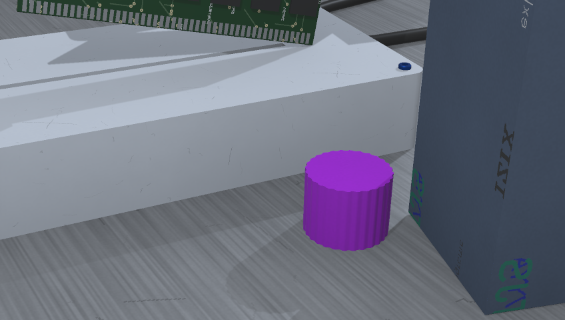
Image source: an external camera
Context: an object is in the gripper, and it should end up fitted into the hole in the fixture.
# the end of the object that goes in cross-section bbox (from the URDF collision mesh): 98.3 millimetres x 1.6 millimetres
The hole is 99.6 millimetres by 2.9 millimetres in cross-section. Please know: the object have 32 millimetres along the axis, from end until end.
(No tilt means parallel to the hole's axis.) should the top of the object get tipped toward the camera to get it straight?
yes

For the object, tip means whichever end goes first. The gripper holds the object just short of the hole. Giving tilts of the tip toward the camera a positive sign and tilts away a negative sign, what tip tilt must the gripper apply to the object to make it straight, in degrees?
-10°

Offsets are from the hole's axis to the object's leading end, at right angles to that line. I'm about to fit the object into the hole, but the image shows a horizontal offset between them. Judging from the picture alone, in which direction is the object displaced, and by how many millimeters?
Right, 10.0 mm.

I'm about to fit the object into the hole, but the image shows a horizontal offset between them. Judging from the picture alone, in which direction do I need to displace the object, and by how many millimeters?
Left, 10.0 mm.

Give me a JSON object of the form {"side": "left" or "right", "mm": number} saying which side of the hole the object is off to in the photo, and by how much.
{"side": "right", "mm": 10.0}

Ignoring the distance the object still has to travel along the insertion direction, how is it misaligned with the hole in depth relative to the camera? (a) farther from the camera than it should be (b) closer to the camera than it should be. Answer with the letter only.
a

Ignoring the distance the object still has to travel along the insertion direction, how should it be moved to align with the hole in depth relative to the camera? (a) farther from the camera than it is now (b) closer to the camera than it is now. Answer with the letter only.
b

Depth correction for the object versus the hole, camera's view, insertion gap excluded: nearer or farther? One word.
nearer

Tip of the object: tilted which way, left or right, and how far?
11° to the left

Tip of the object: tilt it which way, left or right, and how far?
11° to the right
